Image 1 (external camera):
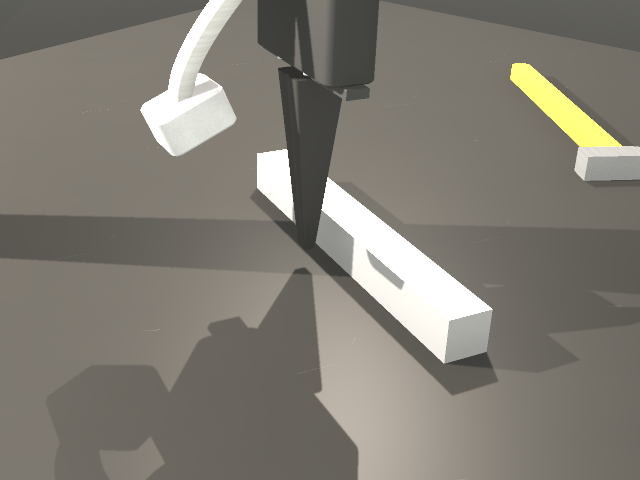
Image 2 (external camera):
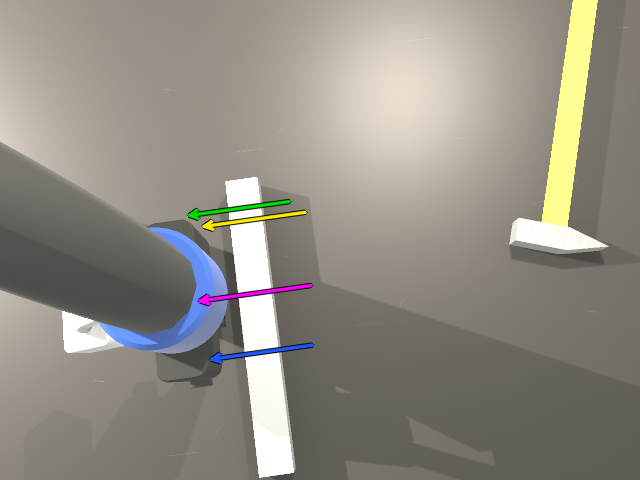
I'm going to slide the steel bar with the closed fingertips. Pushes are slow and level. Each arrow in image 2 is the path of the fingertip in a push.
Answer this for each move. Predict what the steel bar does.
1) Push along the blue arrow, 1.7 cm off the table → It slides, and turns clockwise by about 30° (seen from above).
